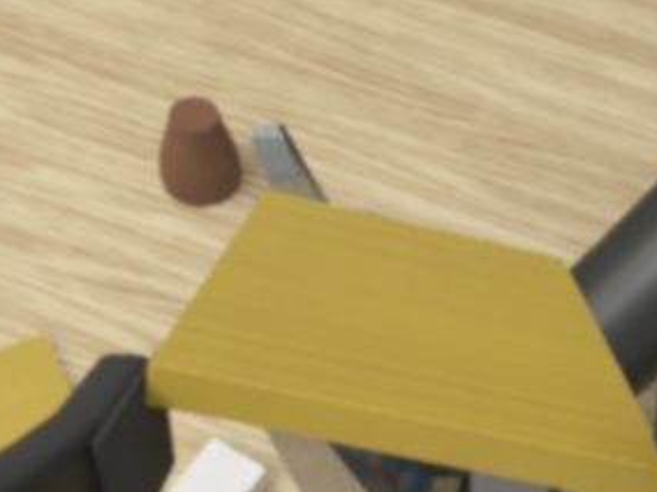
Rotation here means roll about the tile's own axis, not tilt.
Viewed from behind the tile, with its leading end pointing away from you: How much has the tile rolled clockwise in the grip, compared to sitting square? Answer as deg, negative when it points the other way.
+12.9
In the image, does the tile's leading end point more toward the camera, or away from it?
away
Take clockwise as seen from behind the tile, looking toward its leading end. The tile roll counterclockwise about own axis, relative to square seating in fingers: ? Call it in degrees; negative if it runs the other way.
-12.9
